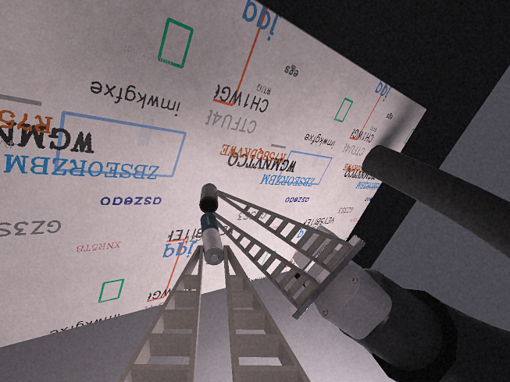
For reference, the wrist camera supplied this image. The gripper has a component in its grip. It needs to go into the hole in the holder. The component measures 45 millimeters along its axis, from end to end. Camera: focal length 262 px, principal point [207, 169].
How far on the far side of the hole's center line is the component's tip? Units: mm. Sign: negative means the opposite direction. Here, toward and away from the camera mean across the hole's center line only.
2

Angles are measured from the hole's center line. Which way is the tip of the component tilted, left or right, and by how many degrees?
Left, 5 degrees

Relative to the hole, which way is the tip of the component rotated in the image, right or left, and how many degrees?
Left, 5 degrees

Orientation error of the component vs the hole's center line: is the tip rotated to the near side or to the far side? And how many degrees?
Near side, 2°

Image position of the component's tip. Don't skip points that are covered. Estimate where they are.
[208, 219]

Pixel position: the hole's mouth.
[208, 205]

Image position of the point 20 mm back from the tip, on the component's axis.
[210, 234]

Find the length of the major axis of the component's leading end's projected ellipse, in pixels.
15 px

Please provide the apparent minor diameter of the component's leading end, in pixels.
14 px

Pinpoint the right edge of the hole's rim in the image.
[216, 205]

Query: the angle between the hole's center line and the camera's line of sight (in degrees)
19°

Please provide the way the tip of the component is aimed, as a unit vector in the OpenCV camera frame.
[-0.07, -0.25, 0.97]

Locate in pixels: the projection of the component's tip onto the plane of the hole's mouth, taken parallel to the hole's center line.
[208, 207]
